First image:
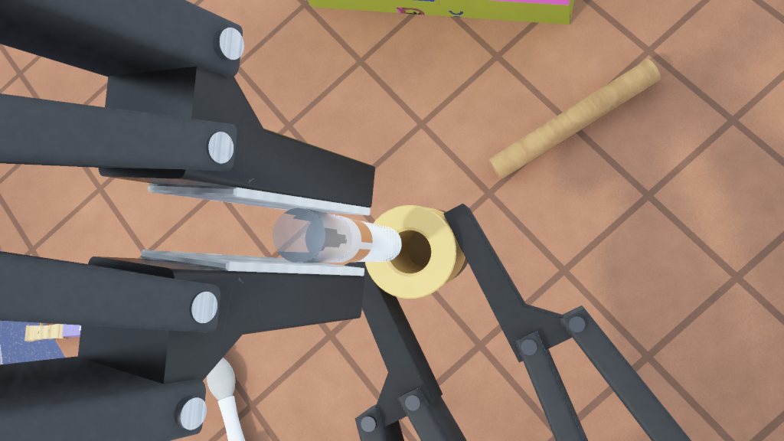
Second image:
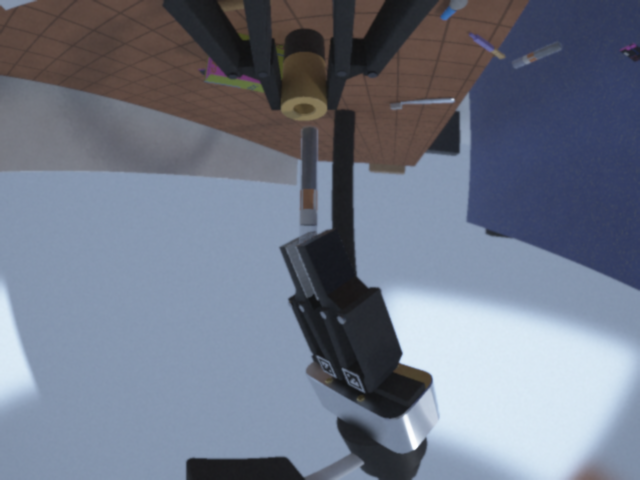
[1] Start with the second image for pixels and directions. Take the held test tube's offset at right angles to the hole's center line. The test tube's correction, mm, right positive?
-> -3.5 mm
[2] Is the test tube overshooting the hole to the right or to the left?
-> right
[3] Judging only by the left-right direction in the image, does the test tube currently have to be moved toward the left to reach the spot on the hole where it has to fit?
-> Yes
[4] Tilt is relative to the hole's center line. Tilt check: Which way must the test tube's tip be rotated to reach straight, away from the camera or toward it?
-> The tip must be rotated 2.4° away from the camera.
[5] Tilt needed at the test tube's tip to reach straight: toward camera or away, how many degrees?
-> Away, 2.4°
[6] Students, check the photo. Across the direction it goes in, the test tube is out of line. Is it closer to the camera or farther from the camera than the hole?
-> Farther
